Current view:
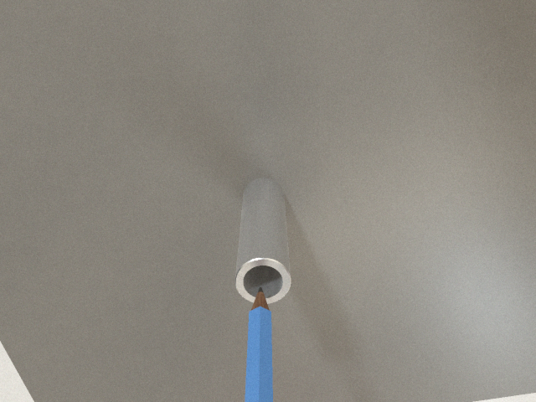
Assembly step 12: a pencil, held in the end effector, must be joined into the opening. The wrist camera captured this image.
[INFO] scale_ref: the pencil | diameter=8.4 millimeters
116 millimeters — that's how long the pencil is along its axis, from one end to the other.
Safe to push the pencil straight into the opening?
Yes. It's lined up and straight, so slide it straight in.
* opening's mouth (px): (263, 282)
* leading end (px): (260, 288)
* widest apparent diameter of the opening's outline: 40 px
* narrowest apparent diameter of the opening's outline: 33 px
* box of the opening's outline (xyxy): [243, 265, 282, 298]
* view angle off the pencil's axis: 35.2 degrees
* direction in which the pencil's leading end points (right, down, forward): [-0.01, -0.43, 0.91]

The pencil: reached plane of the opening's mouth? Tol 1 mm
no
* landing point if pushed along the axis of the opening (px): (260, 281)
